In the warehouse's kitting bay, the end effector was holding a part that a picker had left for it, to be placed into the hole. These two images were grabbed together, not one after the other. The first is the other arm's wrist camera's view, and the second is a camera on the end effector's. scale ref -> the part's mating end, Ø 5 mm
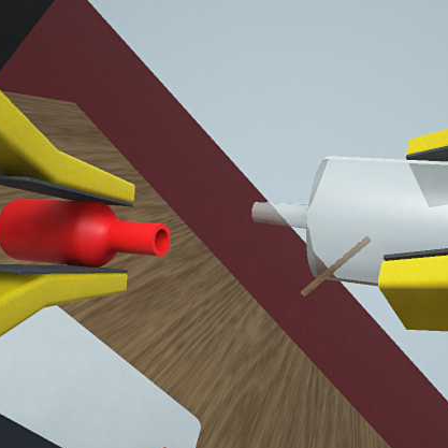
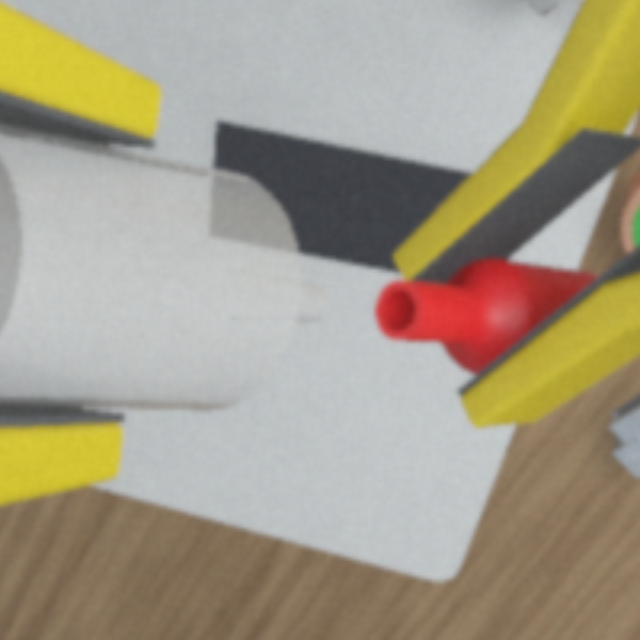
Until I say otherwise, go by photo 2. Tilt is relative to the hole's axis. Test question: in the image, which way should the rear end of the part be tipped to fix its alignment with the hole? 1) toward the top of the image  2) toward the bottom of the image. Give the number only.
2
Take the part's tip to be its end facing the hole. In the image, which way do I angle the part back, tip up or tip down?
Tip up
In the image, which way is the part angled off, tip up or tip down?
Tip down
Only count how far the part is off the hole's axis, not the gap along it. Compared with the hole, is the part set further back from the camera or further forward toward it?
Further forward
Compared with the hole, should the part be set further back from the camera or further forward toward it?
Further back
